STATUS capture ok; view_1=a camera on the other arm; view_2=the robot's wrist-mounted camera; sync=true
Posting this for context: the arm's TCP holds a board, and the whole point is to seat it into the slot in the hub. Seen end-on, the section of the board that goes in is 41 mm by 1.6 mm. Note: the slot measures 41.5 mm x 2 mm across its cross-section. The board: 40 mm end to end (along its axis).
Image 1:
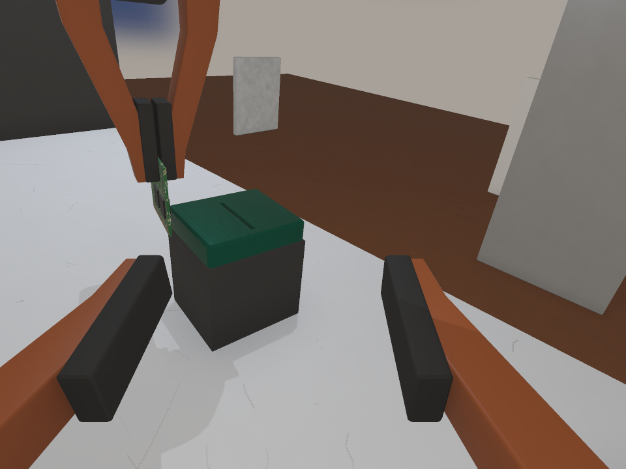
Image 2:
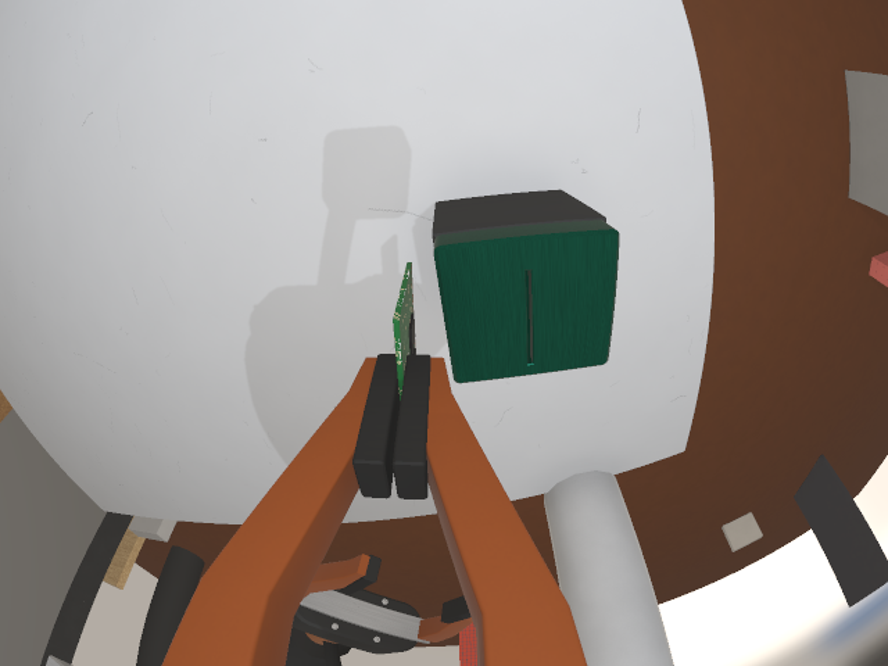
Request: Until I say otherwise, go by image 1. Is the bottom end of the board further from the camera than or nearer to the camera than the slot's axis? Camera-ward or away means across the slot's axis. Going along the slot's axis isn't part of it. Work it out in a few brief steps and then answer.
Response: Image 1: leading end at x=162, y=220, slot at x=236, y=215
Image 2: leading end at x=411, y=314, slot at x=530, y=320
Let g be the gap along the axis, d the offset away from image 1's camera, and s the offset to the right in image 1
s ≈ -44.1 mm
In image 1 it looks -3.9 mm out along the axis: 0.89 g + 0.45 d + 0.04 s = -3.9
In image 2 it looks -18.2 mm out along the axis: 0.53 g - 0.64 d + 0.56 s = -18.2
Solving: g = 1.9 mm, d = -8.6 mm
Answer: nearer

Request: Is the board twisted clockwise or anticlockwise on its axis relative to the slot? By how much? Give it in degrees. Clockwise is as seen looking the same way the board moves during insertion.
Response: clockwise, 8°
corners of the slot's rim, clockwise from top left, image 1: x=219, y=203, x=222, y=202, x=254, y=228, x=251, y=228
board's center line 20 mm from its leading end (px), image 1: x=159, y=189
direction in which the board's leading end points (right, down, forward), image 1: [-0.10, 0.87, 0.48]
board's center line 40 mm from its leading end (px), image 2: x=401, y=384
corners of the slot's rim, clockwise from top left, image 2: x=525, y=271, x=531, y=270, x=532, y=363, x=528, y=364
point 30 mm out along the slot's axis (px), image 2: x=548, y=368
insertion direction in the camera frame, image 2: [0.00, -0.52, 0.85]
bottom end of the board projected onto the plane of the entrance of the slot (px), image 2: x=412, y=311
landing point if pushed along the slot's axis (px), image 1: x=162, y=223

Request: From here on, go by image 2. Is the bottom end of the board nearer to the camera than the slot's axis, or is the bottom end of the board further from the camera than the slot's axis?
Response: nearer

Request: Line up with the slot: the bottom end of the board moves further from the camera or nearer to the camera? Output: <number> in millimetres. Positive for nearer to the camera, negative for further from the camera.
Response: -10.8
